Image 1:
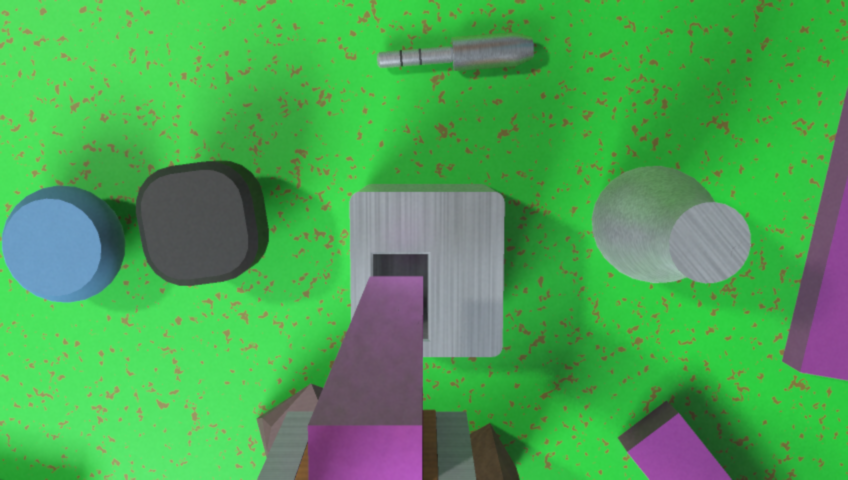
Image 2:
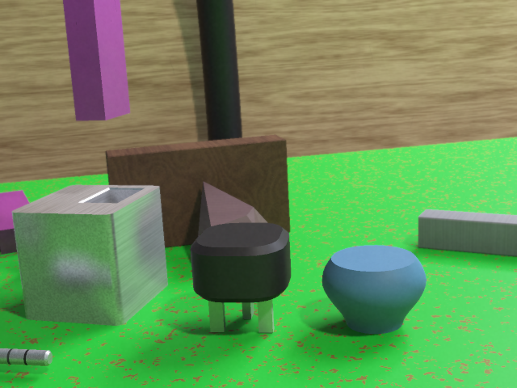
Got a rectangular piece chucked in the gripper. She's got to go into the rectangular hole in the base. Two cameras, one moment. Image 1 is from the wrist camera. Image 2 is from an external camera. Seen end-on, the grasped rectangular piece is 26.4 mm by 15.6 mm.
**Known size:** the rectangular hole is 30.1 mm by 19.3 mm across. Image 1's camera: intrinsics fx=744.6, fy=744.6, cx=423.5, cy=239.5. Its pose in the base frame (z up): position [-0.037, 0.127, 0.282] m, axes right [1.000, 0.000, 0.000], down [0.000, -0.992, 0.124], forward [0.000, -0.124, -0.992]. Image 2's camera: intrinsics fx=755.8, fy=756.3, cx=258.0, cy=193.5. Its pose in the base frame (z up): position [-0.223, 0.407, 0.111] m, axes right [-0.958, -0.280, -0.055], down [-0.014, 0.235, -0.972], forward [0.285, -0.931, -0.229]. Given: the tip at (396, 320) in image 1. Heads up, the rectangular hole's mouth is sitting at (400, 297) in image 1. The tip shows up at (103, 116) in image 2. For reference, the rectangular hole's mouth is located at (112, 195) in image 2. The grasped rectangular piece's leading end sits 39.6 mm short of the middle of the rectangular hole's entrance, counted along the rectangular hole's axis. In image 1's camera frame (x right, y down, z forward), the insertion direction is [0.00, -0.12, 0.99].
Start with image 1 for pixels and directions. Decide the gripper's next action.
It's lined up and straight, so guide it straight in.
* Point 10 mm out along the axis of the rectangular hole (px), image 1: (399, 303)
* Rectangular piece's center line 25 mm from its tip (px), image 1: (393, 342)
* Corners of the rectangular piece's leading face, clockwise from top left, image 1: (369, 276), (423, 276), (423, 364), (370, 364)
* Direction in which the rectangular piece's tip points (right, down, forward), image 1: [0.00, -0.13, 0.99]
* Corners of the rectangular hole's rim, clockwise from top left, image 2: (80, 202), (109, 187), (143, 188), (116, 202)
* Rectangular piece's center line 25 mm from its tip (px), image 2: (98, 64)
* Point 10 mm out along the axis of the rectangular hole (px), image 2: (110, 175)
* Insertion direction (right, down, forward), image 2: [0.05, 0.97, 0.23]
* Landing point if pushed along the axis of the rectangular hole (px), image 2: (111, 195)
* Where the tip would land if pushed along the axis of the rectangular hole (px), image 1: (400, 294)
